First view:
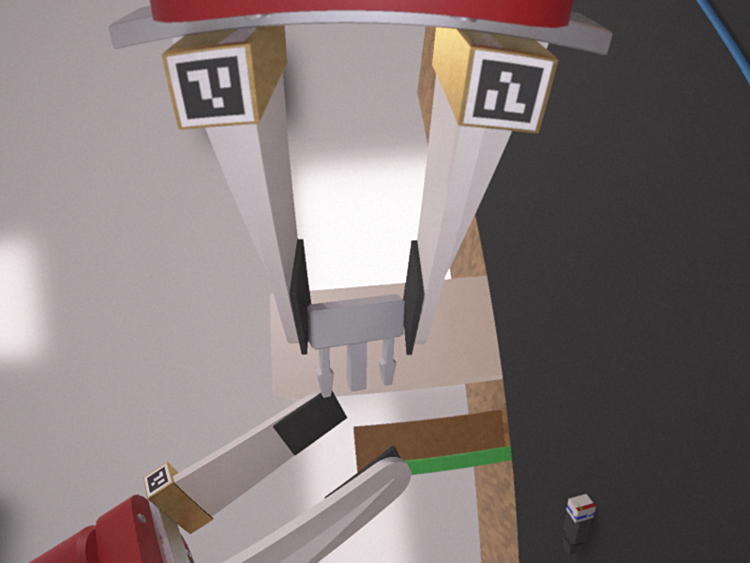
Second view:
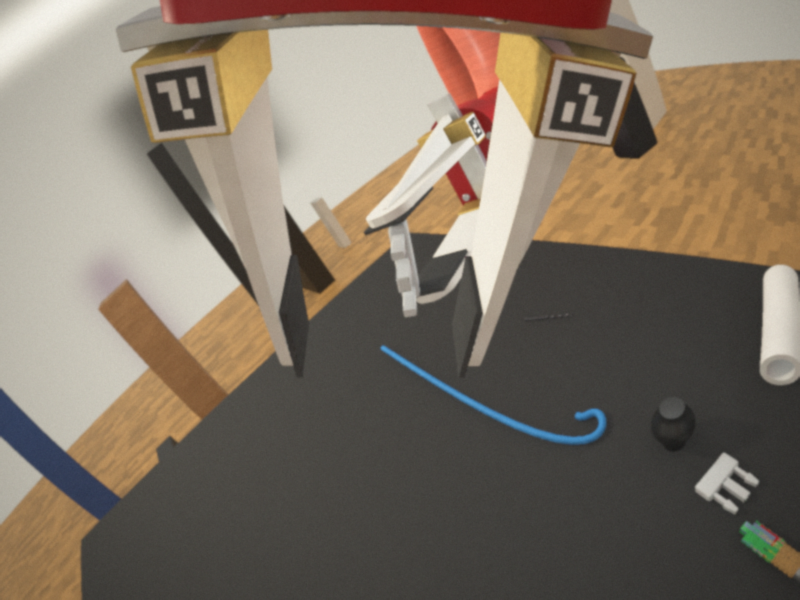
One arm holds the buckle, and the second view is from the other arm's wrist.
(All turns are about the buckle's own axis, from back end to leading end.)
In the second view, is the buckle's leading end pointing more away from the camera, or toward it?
Toward

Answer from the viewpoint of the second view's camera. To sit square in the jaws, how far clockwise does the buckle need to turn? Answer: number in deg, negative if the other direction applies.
-18

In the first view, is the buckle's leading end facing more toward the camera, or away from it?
Away

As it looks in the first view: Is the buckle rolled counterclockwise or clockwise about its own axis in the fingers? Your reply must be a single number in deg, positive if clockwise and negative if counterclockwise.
-18
